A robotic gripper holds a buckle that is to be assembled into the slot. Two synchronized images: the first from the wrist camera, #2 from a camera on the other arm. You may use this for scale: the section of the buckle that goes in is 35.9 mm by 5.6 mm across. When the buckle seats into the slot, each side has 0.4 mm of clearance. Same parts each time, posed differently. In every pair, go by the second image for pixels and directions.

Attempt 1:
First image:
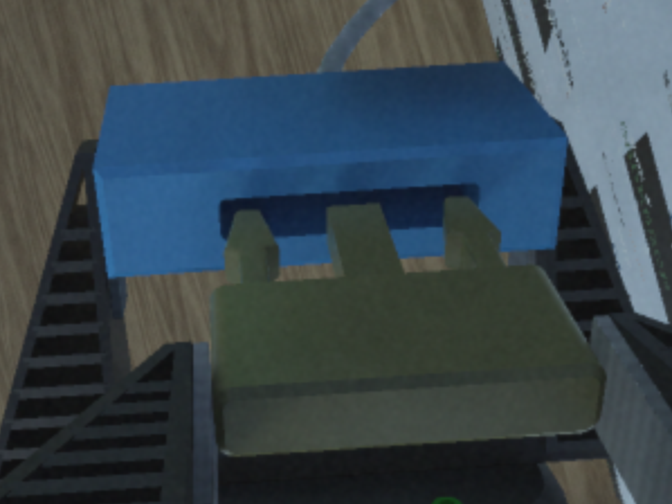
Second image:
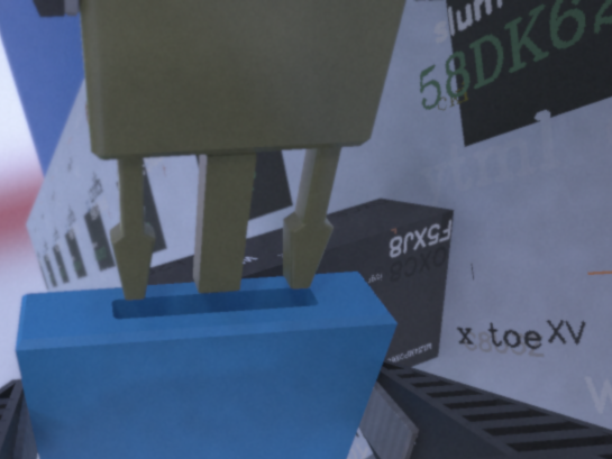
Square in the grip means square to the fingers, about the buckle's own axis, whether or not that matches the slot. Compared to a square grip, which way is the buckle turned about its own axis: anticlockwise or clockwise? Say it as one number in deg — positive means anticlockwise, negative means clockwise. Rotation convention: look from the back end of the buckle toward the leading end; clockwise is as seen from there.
0
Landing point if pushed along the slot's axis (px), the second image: (214, 302)

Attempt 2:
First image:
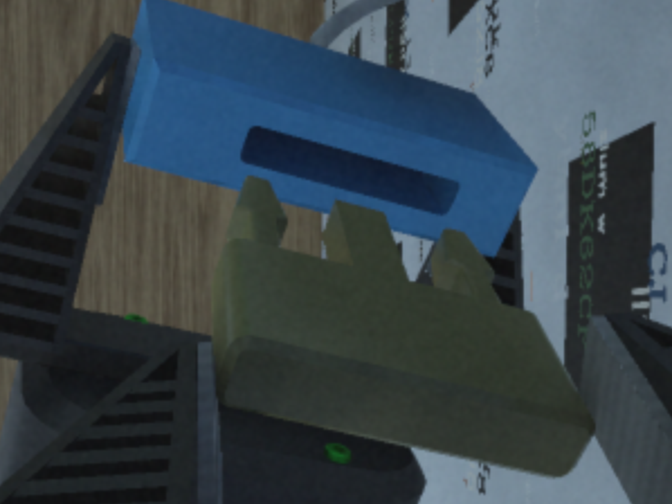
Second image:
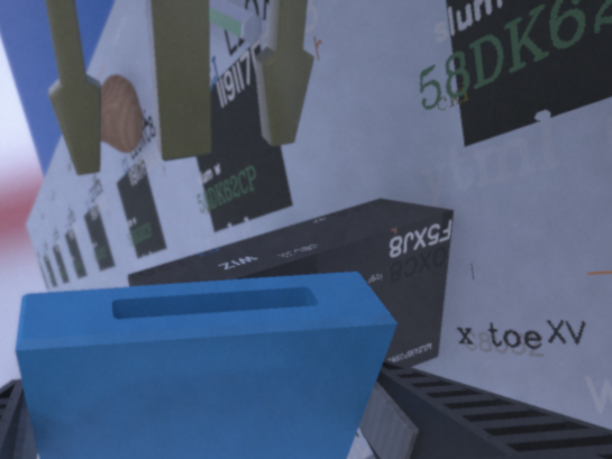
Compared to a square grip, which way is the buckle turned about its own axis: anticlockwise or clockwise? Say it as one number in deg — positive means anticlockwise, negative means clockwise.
-20
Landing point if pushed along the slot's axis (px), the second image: (178, 299)
